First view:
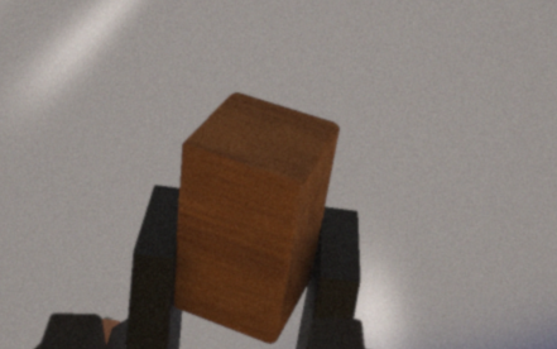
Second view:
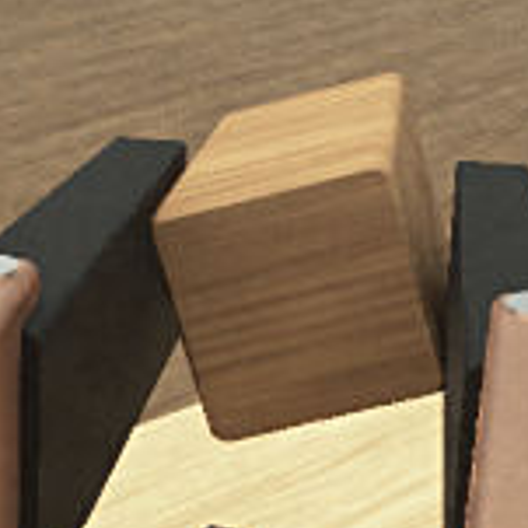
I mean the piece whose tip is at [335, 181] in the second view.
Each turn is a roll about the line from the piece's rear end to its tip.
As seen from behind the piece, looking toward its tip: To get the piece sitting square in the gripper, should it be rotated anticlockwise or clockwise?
Clockwise
